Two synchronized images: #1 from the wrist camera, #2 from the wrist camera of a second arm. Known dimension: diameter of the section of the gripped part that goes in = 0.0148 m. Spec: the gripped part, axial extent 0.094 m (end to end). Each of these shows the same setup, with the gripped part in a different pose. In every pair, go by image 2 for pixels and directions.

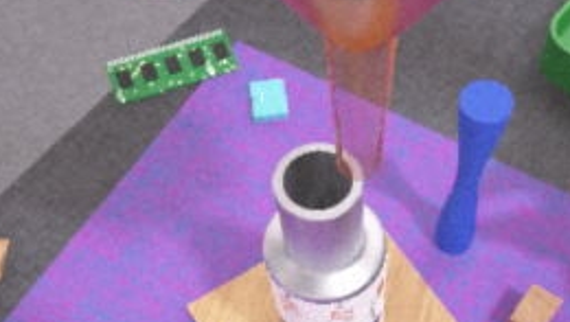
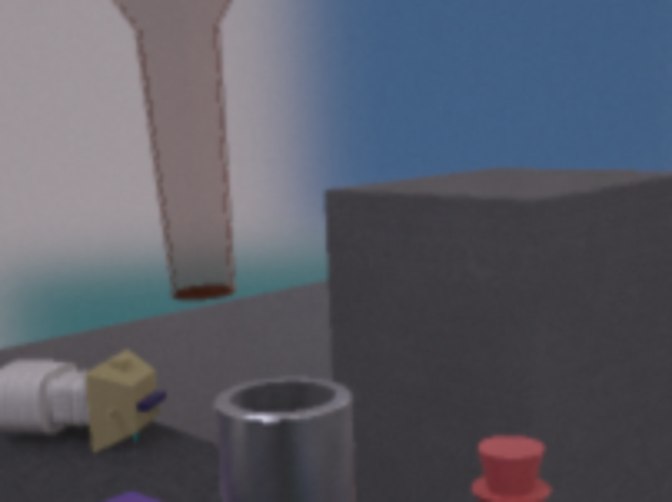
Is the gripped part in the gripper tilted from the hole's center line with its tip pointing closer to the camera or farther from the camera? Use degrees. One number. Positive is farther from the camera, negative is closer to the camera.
0

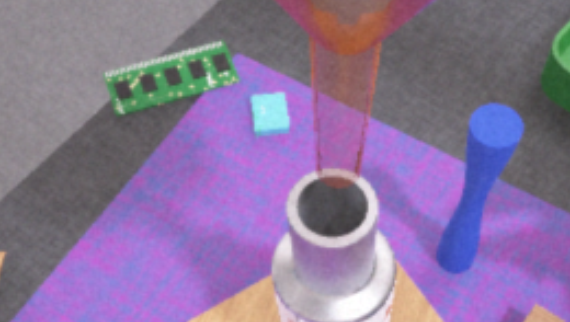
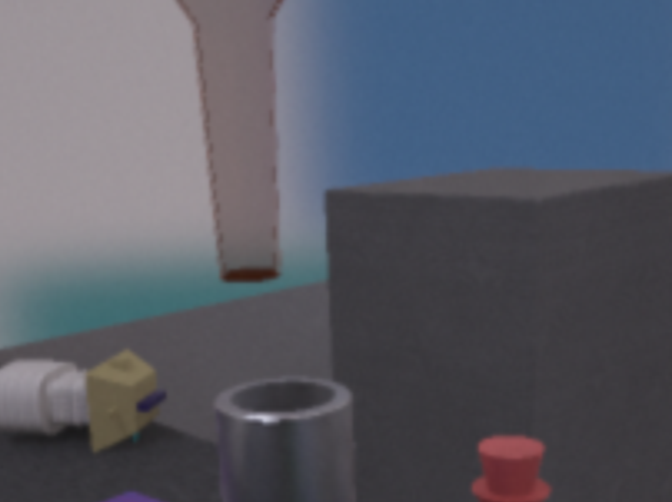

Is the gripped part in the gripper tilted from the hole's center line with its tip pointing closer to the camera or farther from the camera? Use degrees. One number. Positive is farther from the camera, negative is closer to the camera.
2
